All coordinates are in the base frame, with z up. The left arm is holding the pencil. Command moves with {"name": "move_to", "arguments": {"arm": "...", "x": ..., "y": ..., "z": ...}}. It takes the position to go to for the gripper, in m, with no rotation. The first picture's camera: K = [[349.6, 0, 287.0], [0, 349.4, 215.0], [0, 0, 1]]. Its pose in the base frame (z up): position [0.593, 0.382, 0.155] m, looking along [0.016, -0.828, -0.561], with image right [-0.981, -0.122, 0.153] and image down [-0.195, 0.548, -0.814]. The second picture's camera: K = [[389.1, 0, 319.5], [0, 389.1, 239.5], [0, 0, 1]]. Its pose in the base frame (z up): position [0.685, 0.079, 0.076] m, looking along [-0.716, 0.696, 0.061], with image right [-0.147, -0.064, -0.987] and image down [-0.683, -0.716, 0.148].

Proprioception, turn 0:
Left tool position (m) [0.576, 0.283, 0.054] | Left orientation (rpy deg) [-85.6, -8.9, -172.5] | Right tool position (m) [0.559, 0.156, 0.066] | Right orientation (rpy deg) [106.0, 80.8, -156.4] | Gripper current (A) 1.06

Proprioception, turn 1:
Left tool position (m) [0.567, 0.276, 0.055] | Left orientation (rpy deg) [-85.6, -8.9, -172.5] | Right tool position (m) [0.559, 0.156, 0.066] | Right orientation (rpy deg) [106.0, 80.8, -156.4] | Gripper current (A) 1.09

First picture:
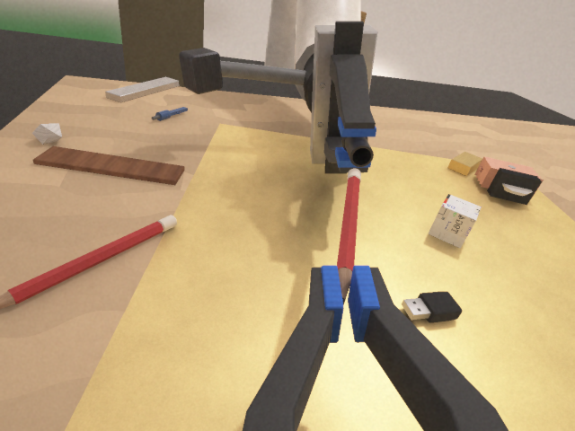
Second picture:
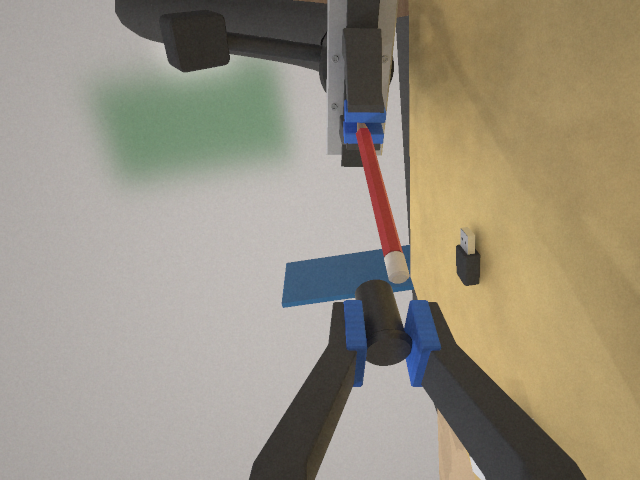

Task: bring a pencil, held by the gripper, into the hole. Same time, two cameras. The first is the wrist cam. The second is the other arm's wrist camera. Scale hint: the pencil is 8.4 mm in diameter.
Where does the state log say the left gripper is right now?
[0.567, 0.276, 0.055]
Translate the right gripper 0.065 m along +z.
{"name": "move_to", "arguments": {"arm": "right", "x": 0.559, "y": 0.156, "z": 0.131}}
